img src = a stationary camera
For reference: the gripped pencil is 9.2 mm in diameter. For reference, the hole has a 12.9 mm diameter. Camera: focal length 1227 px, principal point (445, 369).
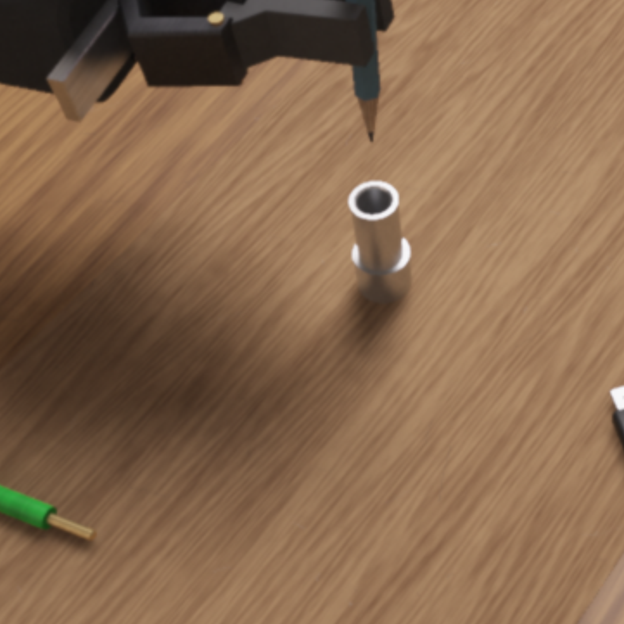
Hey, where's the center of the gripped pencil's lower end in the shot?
(371, 141)
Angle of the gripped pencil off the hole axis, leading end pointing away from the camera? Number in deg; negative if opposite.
-5
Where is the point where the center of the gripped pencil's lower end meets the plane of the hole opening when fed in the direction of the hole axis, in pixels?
(377, 188)
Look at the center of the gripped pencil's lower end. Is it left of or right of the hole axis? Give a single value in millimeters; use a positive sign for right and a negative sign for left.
2
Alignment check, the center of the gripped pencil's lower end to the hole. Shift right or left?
Left
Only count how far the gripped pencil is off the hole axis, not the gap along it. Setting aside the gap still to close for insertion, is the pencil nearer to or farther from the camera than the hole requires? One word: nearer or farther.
farther
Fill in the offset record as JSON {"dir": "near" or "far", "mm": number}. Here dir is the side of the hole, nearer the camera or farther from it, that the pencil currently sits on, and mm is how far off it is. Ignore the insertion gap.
{"dir": "far", "mm": 5}
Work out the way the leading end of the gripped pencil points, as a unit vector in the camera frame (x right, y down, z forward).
[0.02, 0.63, 0.78]
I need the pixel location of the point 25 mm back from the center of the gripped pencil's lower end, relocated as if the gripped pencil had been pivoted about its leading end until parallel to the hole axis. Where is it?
(364, 86)
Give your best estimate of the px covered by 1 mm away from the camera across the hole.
2.1
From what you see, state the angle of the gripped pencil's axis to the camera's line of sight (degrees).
50 deg
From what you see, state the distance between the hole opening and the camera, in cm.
44.3 cm
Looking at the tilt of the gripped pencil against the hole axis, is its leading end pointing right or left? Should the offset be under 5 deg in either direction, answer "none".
none
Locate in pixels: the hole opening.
(373, 200)
